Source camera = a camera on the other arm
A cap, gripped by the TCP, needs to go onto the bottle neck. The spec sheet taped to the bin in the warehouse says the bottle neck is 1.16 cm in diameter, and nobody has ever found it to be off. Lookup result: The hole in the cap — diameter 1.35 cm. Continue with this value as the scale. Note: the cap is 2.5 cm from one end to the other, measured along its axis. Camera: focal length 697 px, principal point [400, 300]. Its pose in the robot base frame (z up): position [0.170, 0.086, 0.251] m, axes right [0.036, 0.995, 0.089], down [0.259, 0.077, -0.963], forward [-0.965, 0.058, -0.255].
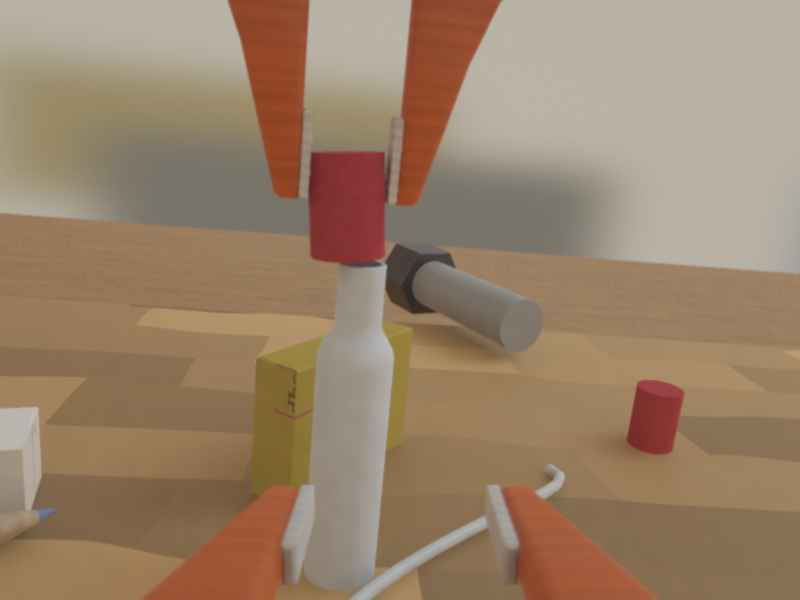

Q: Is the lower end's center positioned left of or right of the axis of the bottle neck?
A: Left
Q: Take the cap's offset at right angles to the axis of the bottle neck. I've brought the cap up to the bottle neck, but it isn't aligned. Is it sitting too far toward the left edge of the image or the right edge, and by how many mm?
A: The left edge, 3.7 mm
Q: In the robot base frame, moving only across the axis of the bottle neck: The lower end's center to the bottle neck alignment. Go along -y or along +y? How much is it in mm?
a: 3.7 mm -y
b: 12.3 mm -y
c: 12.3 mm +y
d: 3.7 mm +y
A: d
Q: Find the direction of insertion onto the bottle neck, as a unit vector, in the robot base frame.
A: [0.00, 0.00, -1.00]
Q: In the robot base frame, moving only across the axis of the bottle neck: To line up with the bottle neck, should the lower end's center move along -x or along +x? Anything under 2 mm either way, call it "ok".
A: ok
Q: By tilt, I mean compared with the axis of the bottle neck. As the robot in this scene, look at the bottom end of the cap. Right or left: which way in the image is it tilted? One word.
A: right
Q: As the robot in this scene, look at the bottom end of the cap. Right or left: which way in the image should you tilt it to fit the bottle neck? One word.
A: left
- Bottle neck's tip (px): [362, 263]
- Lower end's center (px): [347, 256]
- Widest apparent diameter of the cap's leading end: 75 px
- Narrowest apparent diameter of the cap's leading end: 13 px
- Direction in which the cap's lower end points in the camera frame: [0.00, 0.97, 0.23]
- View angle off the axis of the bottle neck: 78.0°
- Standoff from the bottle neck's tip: 1.3 mm
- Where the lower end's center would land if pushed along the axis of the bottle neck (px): [347, 261]
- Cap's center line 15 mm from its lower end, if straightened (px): [352, 194]
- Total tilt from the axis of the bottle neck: 5.3°
